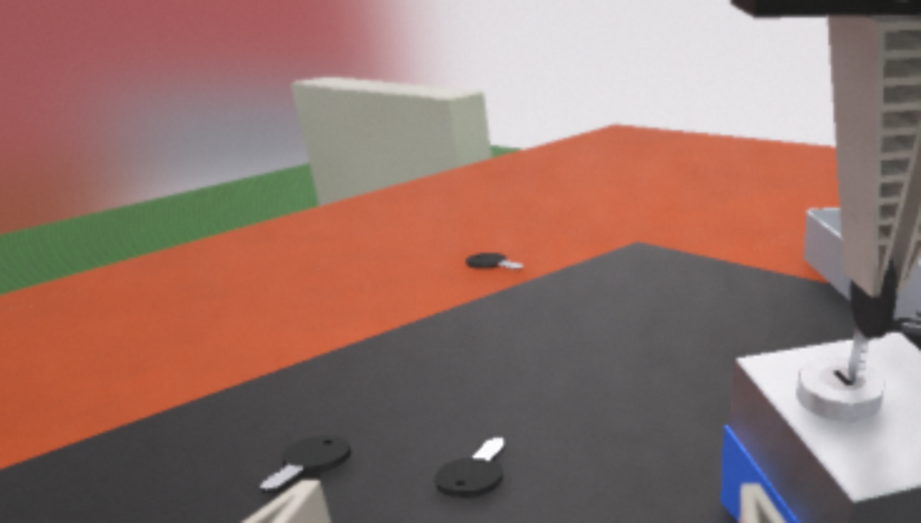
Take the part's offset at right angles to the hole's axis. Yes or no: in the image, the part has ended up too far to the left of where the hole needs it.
No
